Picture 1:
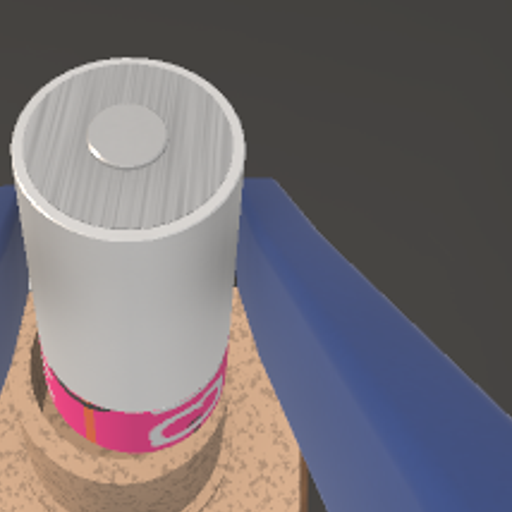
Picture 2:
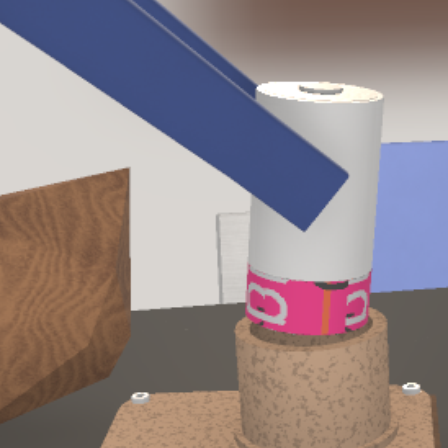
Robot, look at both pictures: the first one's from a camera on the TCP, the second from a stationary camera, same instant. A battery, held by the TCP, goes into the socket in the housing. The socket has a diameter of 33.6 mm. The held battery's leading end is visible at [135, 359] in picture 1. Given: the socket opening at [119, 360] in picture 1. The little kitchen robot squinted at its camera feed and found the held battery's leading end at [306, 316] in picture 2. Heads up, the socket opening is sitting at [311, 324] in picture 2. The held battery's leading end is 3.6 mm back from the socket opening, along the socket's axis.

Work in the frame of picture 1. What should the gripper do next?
Swing the battery's rear end 6° toward the camera, pivoting on its tip. Move the battery 2.8 mm left and 1.4 mm away from the camera. Then push it straight in.
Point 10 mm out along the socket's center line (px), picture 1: [118, 337]
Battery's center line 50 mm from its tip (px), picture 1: [129, 187]
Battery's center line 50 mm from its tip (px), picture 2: [317, 133]
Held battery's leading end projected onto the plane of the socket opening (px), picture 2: [307, 328]
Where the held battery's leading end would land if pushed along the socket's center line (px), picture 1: [135, 367]
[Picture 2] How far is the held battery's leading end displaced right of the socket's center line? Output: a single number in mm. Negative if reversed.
-1.0
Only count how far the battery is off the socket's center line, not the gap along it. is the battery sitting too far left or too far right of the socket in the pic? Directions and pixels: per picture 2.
too far left
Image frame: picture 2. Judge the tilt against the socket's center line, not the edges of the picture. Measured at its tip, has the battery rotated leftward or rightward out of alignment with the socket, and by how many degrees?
Leftward, 6°
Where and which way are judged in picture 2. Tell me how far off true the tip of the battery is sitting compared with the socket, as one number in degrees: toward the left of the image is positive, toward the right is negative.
6°
